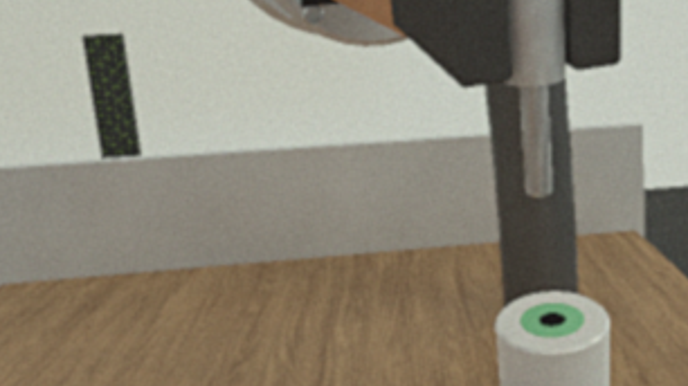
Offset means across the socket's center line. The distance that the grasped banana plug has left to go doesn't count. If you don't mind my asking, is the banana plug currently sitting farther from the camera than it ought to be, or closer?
farther

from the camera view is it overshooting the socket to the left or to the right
to the left

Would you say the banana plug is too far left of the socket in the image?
Yes
